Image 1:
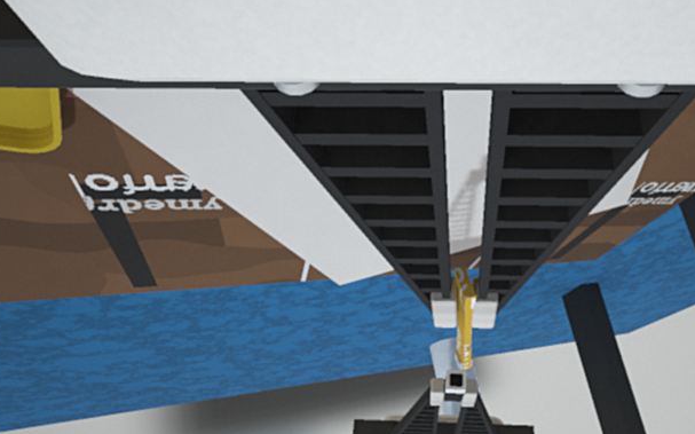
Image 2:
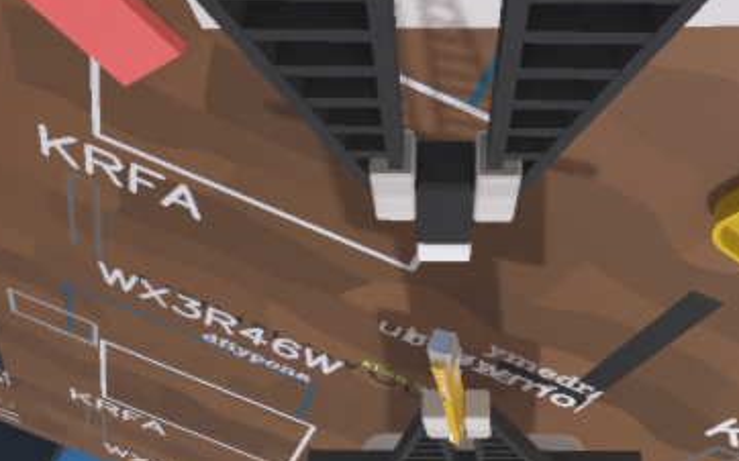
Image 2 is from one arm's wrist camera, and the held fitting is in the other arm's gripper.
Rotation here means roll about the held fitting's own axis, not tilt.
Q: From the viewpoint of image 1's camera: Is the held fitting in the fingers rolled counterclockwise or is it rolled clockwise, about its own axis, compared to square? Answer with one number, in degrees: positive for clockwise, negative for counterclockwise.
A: -19
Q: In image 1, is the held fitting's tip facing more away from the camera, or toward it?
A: Away
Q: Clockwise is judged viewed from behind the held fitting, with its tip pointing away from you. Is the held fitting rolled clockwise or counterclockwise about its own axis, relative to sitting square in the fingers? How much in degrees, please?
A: Counterclockwise, 19 degrees
